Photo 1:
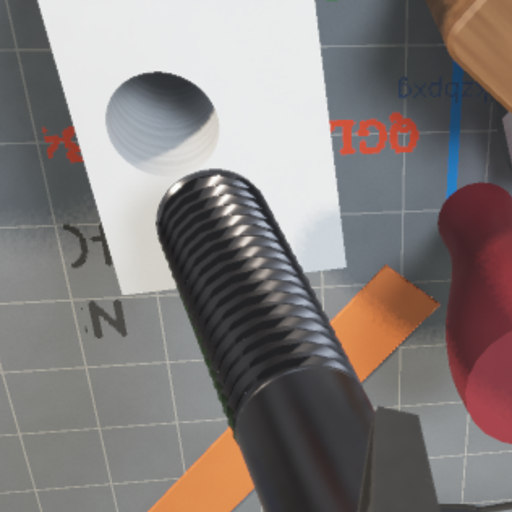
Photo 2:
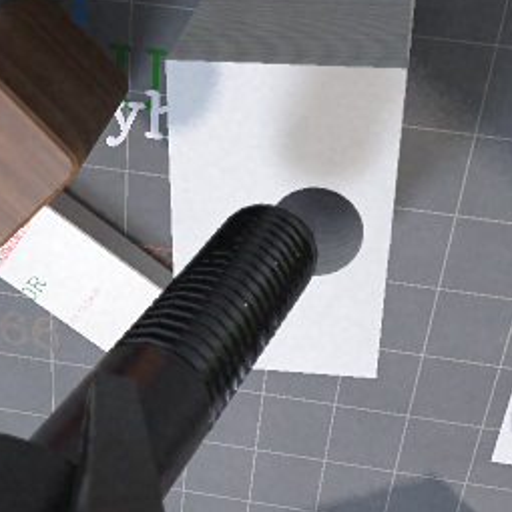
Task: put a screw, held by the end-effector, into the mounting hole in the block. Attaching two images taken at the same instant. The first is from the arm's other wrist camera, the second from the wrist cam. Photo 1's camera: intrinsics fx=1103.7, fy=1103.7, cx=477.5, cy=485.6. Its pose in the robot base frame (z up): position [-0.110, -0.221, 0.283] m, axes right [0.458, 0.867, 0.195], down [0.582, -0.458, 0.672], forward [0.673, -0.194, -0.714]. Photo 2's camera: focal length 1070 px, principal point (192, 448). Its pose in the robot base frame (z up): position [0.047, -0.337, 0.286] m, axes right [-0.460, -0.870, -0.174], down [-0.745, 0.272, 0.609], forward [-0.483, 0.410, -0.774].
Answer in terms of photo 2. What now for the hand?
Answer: Tilt the screw's tail end 12° to the right, pivoting on its tip. Move the screw 8.0 mm to the right and 5.9 mm further from the camera. Then guide it straight in.
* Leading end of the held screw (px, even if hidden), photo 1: (211, 217)
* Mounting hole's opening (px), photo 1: (163, 125)
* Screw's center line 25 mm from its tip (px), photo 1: (247, 297)
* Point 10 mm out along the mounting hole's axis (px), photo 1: (162, 150)
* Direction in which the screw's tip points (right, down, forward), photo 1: [-0.38, -0.67, 0.64]
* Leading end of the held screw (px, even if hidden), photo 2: (268, 251)
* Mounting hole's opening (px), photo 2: (314, 232)
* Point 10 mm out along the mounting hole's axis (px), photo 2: (310, 255)
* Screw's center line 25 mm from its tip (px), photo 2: (223, 309)
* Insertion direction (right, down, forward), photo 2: [0.17, -0.61, 0.77]
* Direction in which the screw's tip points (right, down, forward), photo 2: [0.36, -0.54, 0.76]
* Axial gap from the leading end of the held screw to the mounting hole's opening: 22.8 mm
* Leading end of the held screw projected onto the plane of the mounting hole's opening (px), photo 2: (282, 199)
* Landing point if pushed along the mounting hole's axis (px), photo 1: (208, 157)
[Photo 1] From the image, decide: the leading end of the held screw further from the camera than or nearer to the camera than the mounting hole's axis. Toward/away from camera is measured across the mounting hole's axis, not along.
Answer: Further
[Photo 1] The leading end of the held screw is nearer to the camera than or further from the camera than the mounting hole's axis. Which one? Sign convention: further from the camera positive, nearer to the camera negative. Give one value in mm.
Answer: 5.7
